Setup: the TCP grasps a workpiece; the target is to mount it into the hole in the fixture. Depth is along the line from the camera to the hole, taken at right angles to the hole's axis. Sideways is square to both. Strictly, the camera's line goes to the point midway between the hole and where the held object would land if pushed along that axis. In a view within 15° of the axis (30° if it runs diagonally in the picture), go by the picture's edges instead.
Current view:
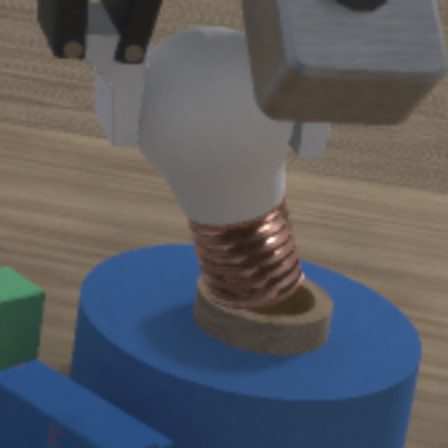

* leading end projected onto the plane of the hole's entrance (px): (247, 335)
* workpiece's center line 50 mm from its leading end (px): (212, 118)
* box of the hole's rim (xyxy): [214, 271, 315, 316]

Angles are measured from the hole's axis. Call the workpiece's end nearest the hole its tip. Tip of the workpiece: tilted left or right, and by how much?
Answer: Right by 19°

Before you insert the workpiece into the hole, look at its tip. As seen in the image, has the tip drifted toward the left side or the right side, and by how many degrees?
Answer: The right side, 19 degrees
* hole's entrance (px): (264, 293)
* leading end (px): (255, 285)

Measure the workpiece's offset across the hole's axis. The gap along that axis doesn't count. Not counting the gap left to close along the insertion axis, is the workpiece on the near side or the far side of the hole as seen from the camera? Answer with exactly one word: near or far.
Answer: near

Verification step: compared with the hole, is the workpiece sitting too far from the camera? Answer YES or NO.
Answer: NO
